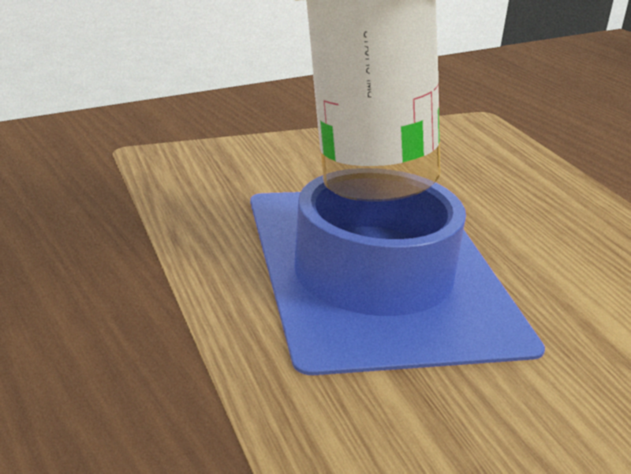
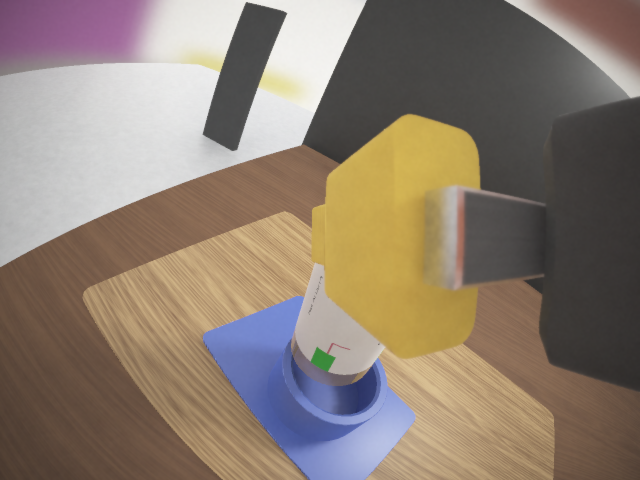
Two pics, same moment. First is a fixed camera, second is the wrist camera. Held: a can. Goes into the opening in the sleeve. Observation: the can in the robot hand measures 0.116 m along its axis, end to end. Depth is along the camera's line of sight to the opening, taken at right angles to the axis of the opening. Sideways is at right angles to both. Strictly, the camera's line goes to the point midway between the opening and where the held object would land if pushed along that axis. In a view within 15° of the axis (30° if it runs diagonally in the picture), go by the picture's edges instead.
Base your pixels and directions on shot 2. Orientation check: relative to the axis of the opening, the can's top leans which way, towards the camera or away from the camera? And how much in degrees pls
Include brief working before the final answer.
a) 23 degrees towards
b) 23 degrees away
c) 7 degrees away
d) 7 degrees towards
Leading end at (331, 350)
30 mm back along its center line: (345, 323)
If it were straight, that would be at (352, 323)
The difference has a component of 4.3 px towards the camera
At about 1.17 px/mm, that's 4.3 / 1.17 = 3.7 mm
Its top leans asin(3.7 / 30) = 7° that way, so its leading end points away from the camera
Final answer: d
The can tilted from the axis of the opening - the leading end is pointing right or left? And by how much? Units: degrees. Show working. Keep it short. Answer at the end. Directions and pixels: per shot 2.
Leading end at (331, 350)
30 mm back along its center line: (345, 323)
If it were straight, that would be at (352, 323)
The difference has a component of 5.6 px left
At about 1.71 px/mm, that's 5.6 / 1.71 = 3.3 mm
Its top leans asin(3.3 / 30) = 6° that way, so its leading end points right
Final answer: Right, 6 degrees
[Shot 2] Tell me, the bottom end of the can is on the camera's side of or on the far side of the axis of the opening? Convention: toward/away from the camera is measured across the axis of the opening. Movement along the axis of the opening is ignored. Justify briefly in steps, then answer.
Shot 2: leading end at (331, 350), opening at (338, 371)
Shot 1: leading end at (381, 178), opening at (381, 203)
Let g be the gap along the axis, d the offset away from shot 2's camera, and s the offset to the right in shot 2
s ≈ -12.2 mm
In shot 2 it looks 7.3 mm out along the axis: 0.64 g + 0.77 d + 0.04 s = 7.3
In shot 1 it looks -1.4 mm across the axis (right is positive): 0.87 d + 0.49 s = -1.4
Solving: g = 5.8 mm, d = 5.3 mm
Final answer: Far side
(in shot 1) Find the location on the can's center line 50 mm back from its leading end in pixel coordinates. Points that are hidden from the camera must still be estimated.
(375, 72)
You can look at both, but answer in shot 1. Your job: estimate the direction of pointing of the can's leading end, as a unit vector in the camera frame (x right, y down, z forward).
[0.10, 0.89, 0.44]
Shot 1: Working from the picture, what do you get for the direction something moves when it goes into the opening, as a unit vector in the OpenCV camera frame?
[-0.06, 0.87, 0.49]
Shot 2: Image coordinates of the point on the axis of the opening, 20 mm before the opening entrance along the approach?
(352, 355)
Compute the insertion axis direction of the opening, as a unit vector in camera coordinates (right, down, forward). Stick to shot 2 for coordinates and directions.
[-0.38, 0.76, 0.53]
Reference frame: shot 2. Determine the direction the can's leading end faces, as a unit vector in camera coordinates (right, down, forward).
[-0.23, 0.78, 0.59]
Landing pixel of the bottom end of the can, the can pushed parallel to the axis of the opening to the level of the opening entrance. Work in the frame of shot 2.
(327, 355)
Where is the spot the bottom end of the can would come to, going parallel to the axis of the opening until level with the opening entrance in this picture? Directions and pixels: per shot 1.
(380, 190)
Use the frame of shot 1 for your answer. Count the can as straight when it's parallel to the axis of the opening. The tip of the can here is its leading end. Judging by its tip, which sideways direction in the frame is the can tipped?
Right
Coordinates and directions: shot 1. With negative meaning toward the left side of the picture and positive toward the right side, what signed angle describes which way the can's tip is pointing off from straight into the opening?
+9°
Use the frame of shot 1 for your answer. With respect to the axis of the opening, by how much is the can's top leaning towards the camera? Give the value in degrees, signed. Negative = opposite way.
-2
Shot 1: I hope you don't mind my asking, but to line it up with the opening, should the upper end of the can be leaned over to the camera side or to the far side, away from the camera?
Camera side
